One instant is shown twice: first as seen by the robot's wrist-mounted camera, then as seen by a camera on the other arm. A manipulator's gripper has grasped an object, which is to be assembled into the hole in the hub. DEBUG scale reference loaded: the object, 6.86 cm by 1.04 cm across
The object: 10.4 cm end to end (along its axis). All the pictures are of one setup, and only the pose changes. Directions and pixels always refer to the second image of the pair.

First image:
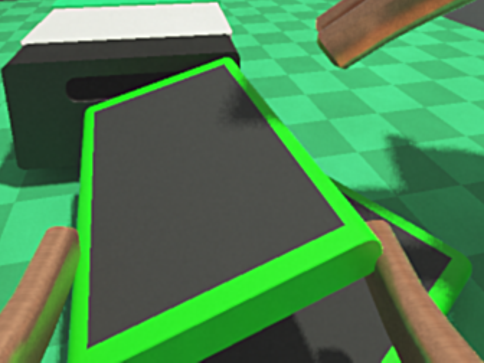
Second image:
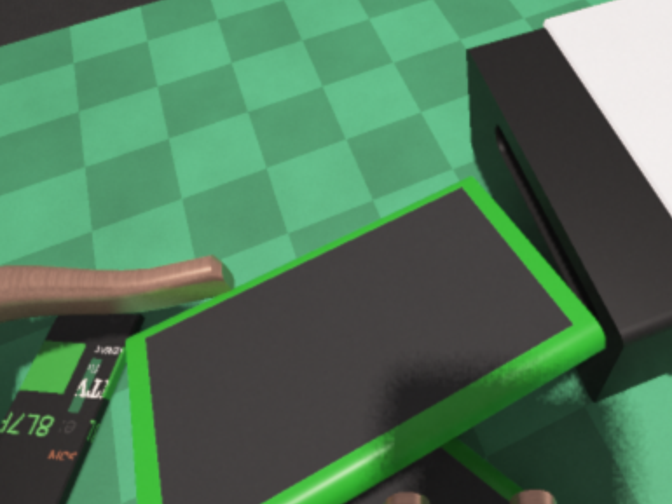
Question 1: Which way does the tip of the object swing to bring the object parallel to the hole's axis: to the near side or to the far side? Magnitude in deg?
Near side, 3°

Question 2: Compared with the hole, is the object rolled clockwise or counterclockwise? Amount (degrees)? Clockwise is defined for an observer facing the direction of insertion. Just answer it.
Counterclockwise, 14°

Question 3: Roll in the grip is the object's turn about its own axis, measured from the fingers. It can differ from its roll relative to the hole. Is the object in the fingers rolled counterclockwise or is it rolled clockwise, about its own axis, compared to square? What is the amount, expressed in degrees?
Counterclockwise, 14°

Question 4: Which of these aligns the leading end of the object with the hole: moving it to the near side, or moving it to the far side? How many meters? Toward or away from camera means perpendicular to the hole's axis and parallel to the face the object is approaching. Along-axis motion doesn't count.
Far side, 0.003 m

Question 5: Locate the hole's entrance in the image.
[541, 219]

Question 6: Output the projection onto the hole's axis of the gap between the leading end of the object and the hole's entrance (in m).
0.007 m

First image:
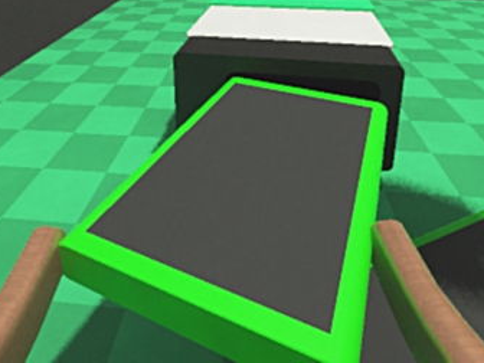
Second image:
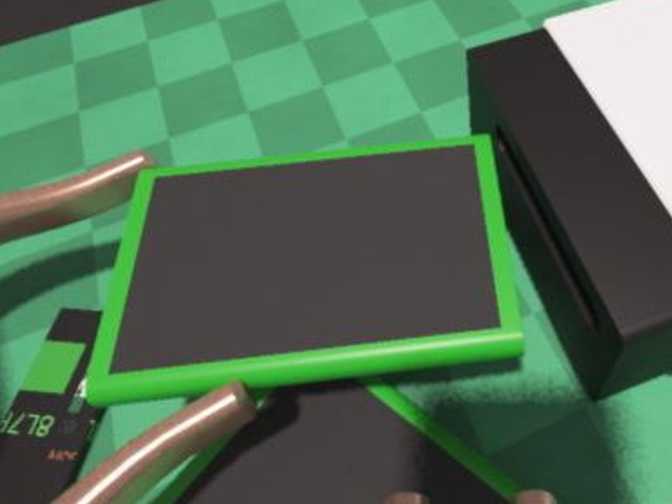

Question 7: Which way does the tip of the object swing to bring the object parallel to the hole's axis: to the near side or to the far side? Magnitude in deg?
Far side, 6°

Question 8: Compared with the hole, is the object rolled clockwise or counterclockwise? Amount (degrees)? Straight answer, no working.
0°

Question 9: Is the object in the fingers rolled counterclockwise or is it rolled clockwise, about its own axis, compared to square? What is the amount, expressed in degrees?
0°

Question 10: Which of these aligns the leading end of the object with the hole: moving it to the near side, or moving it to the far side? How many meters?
0.000 m

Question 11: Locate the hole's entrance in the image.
[541, 219]

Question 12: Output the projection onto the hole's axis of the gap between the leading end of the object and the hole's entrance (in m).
0.011 m

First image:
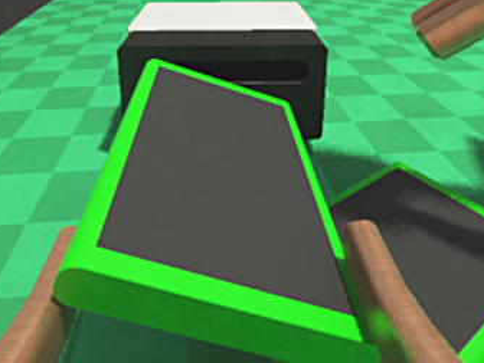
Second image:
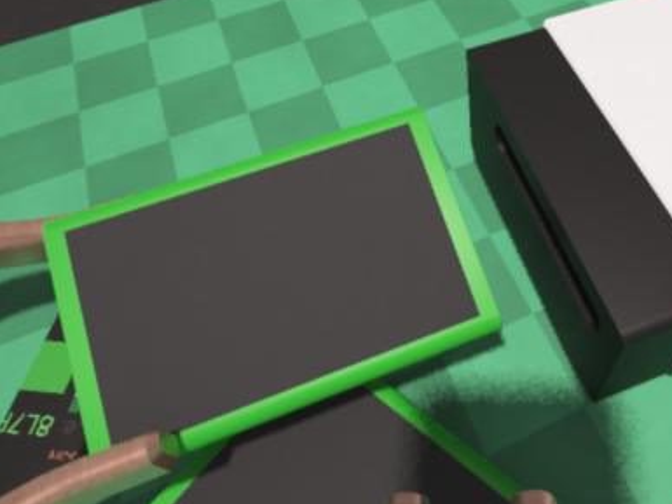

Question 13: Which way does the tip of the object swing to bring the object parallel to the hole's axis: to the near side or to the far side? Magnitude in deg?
0°

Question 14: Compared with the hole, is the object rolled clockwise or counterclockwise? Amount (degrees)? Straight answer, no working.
Clockwise, 20°

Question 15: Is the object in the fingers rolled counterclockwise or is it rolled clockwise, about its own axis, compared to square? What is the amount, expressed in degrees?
Clockwise, 20°

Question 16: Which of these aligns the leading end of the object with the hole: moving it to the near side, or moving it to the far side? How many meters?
Near side, 0.005 m

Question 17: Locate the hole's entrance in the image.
[541, 219]

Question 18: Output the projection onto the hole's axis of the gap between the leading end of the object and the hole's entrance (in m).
0.021 m

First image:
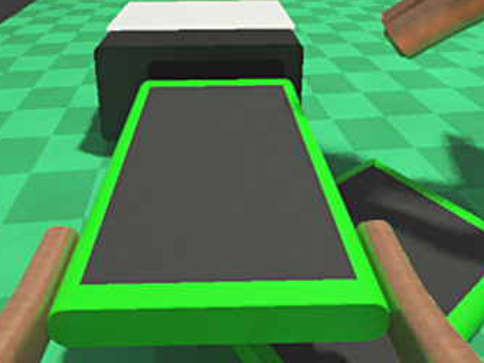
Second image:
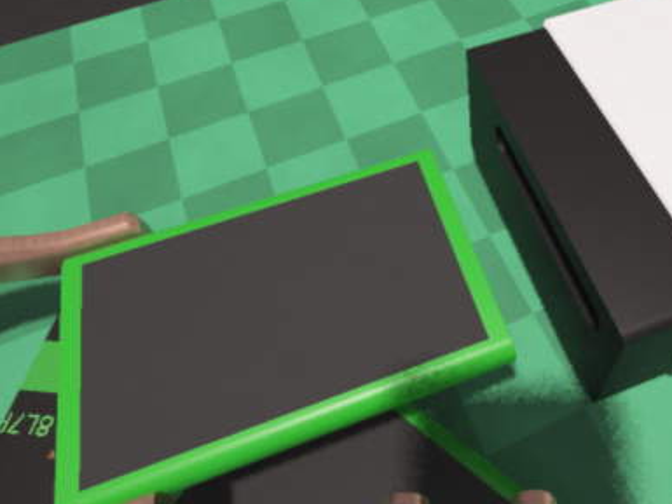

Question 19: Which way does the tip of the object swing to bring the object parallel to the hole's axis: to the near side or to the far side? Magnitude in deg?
0°

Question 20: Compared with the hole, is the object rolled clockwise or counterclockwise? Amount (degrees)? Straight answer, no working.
0°

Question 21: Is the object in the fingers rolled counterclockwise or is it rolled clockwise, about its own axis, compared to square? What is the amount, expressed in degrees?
0°

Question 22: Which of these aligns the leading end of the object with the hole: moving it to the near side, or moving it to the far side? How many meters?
0.000 m

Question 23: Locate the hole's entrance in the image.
[541, 219]

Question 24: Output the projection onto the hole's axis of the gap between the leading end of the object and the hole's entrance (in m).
0.022 m

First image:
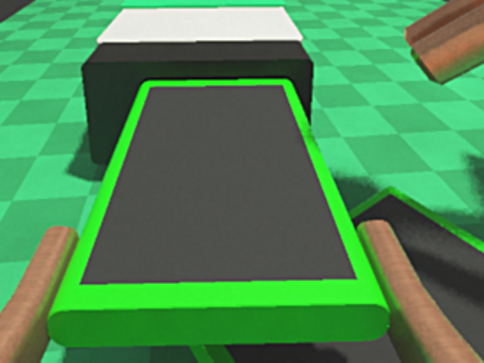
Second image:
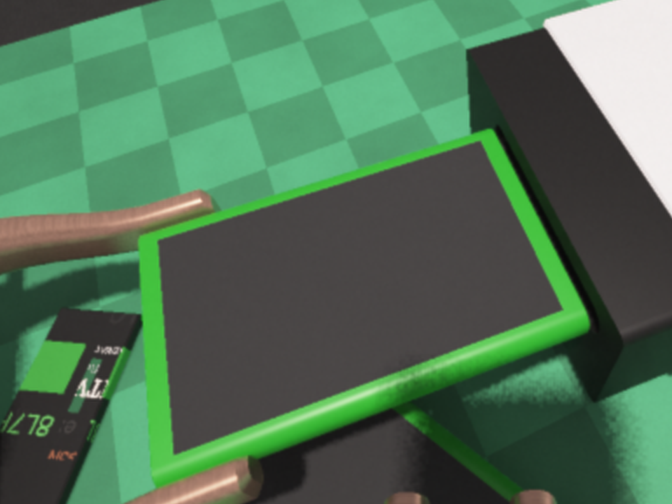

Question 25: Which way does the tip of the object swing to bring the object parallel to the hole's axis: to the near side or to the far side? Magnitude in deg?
0°

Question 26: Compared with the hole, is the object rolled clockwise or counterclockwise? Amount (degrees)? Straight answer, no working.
0°

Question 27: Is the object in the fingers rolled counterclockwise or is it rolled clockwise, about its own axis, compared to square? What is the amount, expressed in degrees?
0°

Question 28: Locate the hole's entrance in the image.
[541, 219]

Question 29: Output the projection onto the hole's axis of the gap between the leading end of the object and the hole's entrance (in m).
0.002 m
